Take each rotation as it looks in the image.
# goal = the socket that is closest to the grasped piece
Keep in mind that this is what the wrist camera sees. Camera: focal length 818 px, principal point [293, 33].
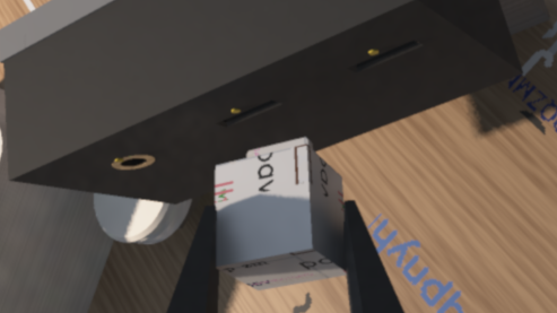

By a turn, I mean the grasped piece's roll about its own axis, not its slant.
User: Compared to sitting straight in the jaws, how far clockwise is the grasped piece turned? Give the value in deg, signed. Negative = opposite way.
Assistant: -25
